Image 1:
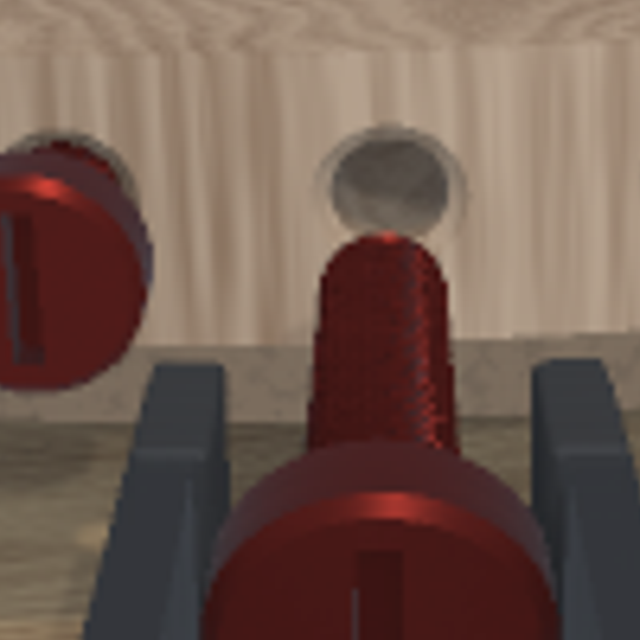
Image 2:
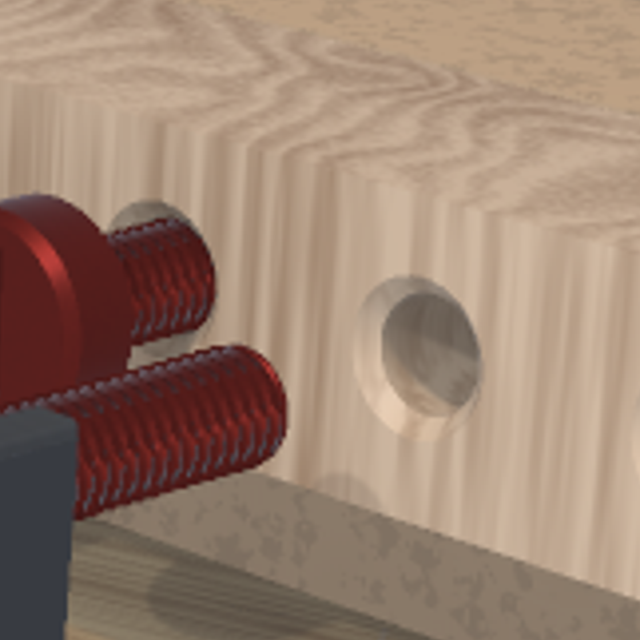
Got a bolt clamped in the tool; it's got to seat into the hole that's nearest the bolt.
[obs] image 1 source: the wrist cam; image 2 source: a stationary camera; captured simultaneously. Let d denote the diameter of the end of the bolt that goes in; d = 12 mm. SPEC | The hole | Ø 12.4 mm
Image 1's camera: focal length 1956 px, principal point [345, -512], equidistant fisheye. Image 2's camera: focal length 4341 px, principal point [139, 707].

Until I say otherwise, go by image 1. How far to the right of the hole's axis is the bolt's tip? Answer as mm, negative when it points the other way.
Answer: -0.9
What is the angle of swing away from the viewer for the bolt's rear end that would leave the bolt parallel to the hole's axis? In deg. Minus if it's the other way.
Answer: 0
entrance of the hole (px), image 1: [389, 198]
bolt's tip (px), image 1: [382, 288]
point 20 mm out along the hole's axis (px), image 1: [391, 271]
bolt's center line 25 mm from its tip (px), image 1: [381, 407]
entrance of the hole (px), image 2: [416, 358]
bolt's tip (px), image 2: [244, 404]
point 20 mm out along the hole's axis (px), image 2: [280, 398]
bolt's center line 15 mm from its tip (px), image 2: [133, 435]
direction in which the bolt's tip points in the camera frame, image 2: [0.69, -0.24, 0.69]
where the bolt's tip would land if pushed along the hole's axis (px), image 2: [409, 356]
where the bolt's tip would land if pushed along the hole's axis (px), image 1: [381, 198]
